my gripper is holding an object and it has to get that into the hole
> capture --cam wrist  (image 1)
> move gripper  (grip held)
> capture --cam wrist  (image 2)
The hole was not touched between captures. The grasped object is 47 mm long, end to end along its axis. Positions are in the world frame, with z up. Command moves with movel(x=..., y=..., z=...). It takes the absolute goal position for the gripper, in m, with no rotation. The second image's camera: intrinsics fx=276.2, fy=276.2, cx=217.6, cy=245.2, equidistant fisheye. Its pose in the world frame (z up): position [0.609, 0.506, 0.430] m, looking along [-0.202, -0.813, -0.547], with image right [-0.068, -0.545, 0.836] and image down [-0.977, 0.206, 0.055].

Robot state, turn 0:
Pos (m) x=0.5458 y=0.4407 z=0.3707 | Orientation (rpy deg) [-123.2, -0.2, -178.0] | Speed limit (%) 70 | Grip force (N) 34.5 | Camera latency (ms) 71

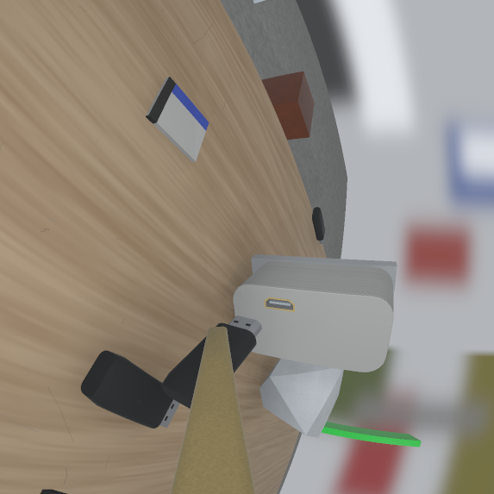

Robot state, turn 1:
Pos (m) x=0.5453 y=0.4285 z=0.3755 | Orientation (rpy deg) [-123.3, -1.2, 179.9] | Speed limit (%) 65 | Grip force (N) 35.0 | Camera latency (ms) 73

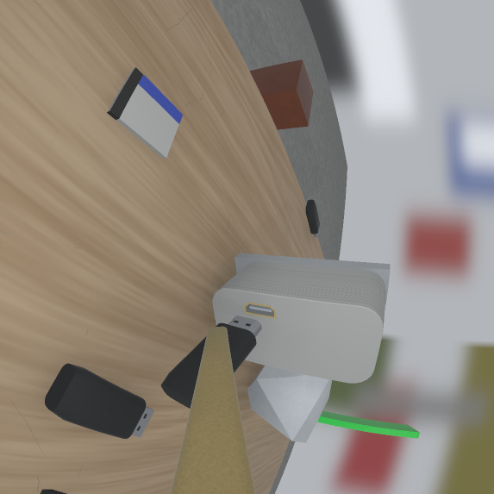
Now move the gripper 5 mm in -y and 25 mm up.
movel(x=0.5453, y=0.4235, z=0.4005)
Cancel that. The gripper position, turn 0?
x=0.5458 y=0.4407 z=0.3707
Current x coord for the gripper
0.5453
